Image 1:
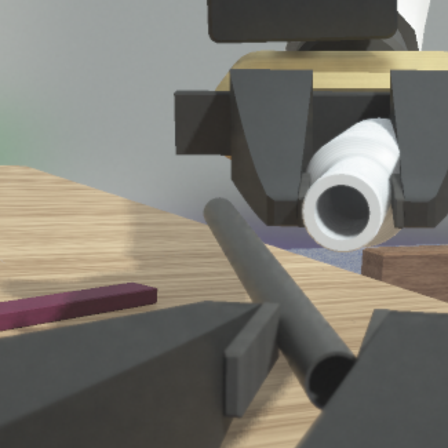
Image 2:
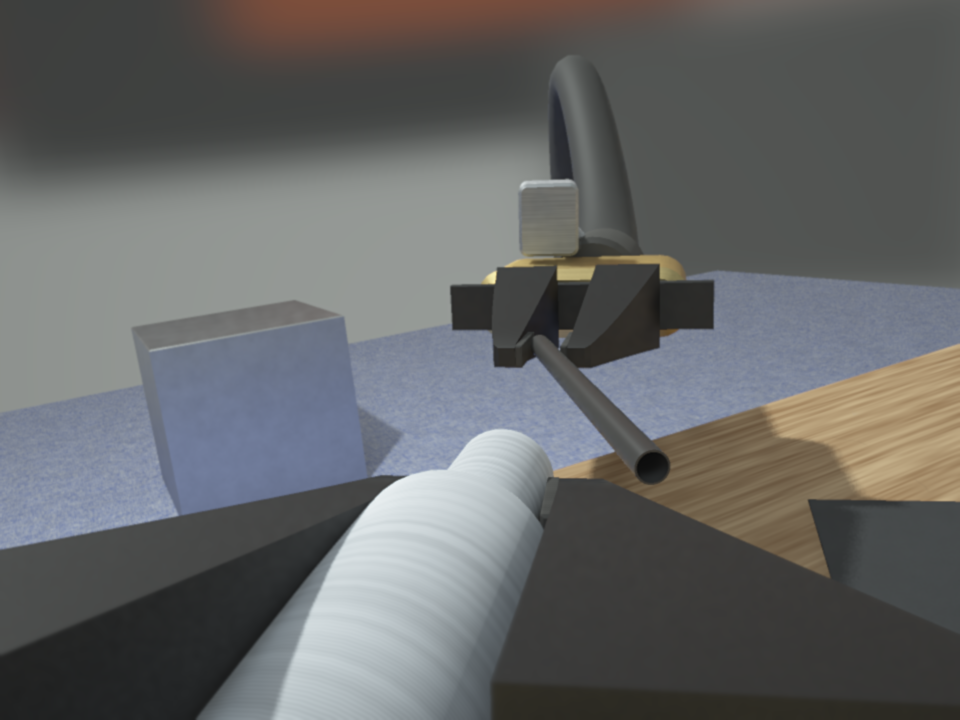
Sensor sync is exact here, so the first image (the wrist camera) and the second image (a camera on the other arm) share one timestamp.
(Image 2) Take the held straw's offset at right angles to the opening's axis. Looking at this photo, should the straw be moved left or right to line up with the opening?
It should be moved left.

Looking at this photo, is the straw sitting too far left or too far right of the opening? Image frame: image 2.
It's sitting too far right.

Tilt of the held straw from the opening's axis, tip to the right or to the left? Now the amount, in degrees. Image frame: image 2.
18.0 deg right

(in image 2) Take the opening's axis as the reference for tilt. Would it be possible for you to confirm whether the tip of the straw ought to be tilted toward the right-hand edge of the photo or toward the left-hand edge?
It ought to be tilted toward the left-hand edge.

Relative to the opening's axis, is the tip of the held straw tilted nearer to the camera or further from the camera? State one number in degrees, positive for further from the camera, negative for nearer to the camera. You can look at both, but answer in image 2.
-5.8

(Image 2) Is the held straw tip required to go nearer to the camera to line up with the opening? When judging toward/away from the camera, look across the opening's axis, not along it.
no

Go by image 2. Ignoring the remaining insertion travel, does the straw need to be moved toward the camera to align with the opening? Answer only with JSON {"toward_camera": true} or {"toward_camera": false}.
{"toward_camera": false}
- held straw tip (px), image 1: (219, 213)
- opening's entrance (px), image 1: (341, 212)
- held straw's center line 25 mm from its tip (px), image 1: (232, 232)
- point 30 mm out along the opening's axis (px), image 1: (324, 235)
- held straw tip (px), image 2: (652, 467)
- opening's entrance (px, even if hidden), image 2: (505, 475)
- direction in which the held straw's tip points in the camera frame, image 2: [0.10, 0.20, -0.97]
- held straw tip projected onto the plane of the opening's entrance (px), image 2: (651, 482)
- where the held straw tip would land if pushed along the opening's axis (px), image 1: (226, 208)

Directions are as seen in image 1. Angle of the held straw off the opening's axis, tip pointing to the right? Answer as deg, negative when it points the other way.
-18.9

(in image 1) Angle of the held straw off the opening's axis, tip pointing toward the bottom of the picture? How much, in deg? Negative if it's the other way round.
-0.2

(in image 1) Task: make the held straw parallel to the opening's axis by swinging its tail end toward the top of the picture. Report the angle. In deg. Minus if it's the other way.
+0.2
